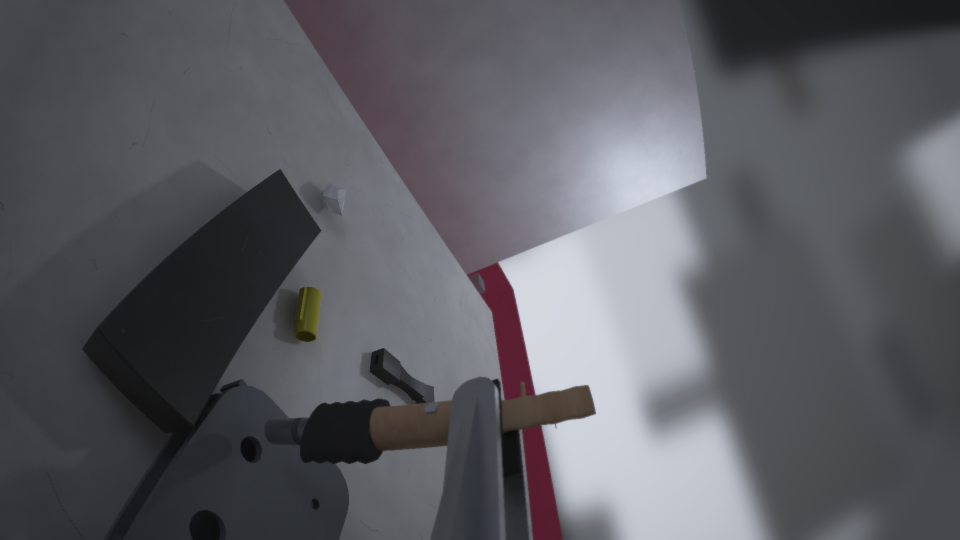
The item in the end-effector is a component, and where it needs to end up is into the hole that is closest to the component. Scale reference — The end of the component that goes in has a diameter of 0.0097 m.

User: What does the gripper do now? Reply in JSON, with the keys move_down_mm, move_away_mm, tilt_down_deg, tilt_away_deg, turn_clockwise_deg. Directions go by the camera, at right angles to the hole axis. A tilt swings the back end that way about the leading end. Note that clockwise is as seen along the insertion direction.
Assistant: {"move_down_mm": 5.5, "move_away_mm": -3.4, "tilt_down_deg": -8, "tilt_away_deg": -8, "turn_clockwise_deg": 0}

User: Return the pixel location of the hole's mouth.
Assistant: (251, 449)

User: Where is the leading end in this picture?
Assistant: (272, 431)

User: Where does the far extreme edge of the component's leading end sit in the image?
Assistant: (281, 430)

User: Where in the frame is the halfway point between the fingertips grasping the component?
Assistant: (487, 399)

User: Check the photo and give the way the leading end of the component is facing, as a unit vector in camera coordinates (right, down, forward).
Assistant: [-0.97, 0.21, 0.13]

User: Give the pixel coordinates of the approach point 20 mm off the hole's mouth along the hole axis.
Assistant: (283, 445)

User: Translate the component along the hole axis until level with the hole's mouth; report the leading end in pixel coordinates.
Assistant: (255, 434)

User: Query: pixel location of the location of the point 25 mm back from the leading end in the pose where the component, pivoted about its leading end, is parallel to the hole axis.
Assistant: (318, 422)
